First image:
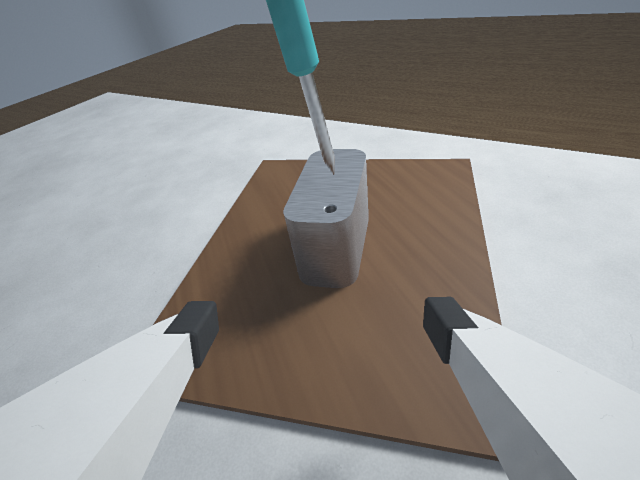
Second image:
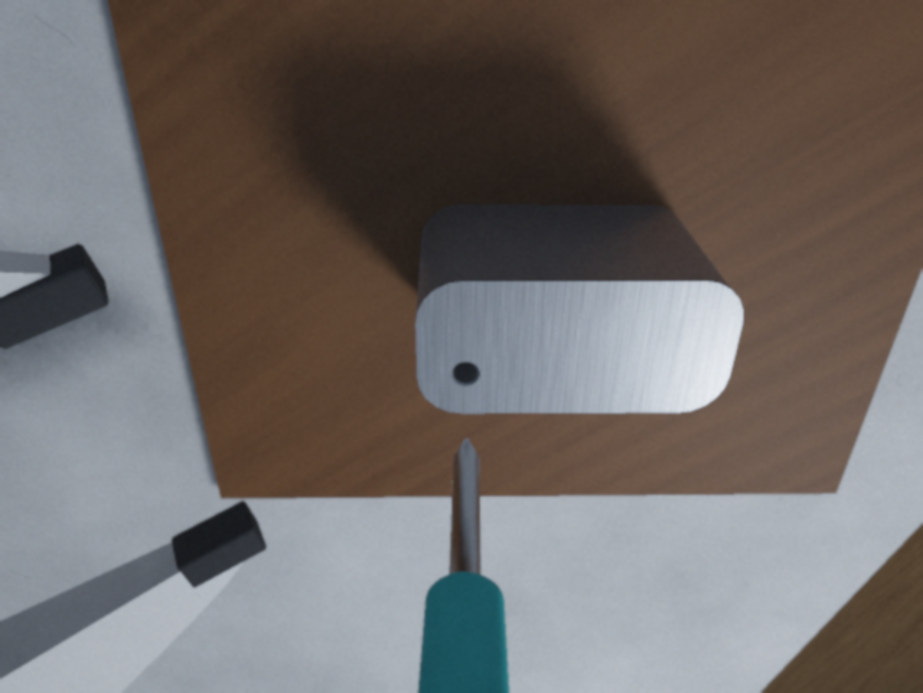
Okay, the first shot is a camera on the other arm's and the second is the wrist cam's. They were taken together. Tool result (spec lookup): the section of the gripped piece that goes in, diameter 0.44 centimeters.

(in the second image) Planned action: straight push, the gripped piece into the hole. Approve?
No. Tilt the gripped piece's rear end 8 deg to the far side, pivoting on its tip. Shift the gripped piece 3.0 mm to the near side. Then slide it straight in.
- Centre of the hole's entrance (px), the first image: [330, 208]
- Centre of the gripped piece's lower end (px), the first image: [333, 174]
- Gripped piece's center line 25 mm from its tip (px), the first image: [315, 110]
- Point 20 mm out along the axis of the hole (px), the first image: [324, 165]
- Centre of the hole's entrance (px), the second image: [465, 373]
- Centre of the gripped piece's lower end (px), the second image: [466, 439]
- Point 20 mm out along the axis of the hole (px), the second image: [468, 439]
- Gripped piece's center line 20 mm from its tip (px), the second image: [465, 509]
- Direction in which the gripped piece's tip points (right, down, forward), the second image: [0.01, -0.41, 0.91]
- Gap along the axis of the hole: 16.3 mm
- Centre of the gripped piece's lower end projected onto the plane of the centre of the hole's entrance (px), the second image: [464, 386]
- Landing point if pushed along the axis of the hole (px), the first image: [337, 209]
